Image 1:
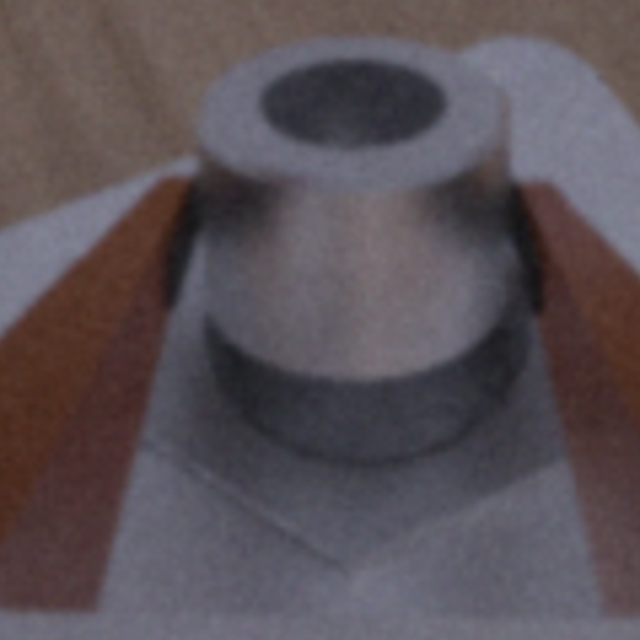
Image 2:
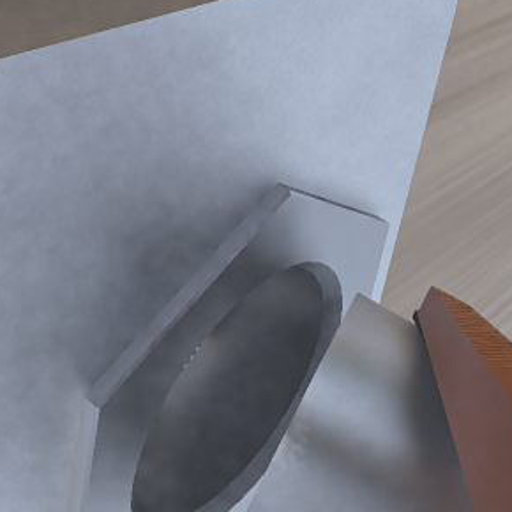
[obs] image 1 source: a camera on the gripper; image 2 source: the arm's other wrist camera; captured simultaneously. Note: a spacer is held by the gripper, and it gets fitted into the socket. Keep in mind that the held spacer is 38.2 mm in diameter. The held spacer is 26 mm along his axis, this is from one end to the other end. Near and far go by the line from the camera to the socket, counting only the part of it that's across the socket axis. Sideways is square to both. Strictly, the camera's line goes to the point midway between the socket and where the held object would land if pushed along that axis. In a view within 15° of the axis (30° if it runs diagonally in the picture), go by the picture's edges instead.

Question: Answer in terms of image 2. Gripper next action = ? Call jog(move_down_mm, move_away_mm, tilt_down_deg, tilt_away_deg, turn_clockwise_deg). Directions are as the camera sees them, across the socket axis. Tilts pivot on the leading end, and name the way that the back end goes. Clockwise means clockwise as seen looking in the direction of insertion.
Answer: jog(1.4, 0.1, 7, -20, 0)
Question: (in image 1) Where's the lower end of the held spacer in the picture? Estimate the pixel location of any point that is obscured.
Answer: (355, 283)
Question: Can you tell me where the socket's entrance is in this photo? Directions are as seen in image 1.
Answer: (367, 316)
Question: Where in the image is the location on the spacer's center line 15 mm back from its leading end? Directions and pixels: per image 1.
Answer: (354, 182)
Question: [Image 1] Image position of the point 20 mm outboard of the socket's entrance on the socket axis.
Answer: (364, 225)
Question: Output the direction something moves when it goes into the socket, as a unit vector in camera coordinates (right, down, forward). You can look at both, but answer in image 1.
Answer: [0.03, 0.70, 0.72]
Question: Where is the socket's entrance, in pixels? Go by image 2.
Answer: (247, 402)
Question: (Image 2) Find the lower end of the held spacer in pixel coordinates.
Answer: (292, 423)
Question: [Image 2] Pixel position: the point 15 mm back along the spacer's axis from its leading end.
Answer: (394, 485)
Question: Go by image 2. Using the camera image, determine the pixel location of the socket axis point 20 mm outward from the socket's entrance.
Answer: (365, 496)
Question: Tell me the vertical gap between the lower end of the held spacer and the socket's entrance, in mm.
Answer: 7.0
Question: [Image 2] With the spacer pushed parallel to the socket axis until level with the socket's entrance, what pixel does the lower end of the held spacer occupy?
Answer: (253, 392)
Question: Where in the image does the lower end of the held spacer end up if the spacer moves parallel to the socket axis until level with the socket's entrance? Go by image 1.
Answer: (356, 314)
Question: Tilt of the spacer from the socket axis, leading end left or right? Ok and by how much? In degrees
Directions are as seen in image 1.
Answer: 1° left
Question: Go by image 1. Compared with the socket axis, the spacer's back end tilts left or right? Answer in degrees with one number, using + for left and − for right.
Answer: -1
